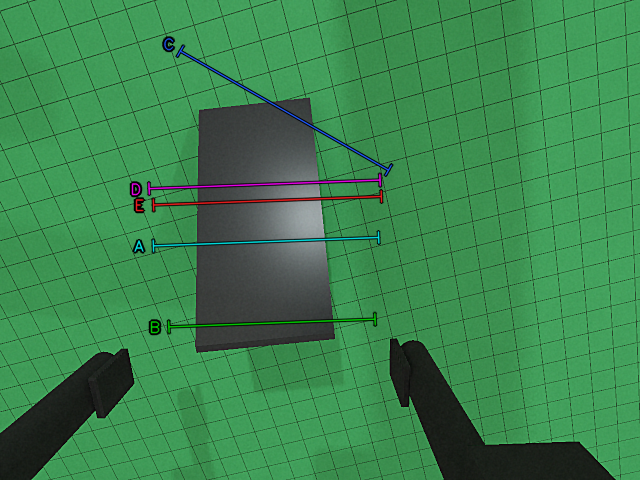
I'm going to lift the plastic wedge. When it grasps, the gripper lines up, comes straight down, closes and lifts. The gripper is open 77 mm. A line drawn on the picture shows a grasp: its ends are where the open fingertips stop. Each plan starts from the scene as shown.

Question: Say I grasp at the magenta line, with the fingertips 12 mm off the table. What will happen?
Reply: It's held firmly, and lifts cleanly.

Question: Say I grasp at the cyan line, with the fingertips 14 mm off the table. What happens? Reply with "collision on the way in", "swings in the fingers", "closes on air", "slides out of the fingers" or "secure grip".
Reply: secure grip

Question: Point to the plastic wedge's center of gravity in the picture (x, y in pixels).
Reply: [267, 237]
